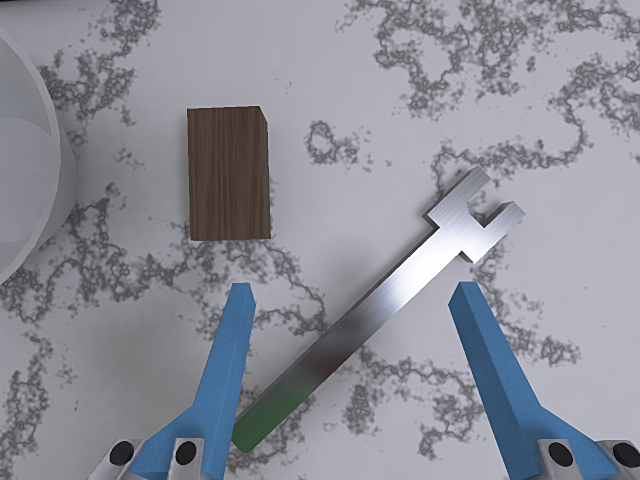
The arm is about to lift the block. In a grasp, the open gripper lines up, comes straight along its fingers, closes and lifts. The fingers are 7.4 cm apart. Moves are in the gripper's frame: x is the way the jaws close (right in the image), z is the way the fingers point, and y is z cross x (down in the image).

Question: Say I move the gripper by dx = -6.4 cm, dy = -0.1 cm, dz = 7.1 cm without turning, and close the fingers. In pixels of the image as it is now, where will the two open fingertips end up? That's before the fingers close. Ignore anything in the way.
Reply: (157, 186) and (293, 185)

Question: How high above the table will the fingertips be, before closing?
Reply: 1.3 cm

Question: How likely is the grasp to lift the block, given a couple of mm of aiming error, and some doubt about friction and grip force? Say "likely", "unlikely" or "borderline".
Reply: likely
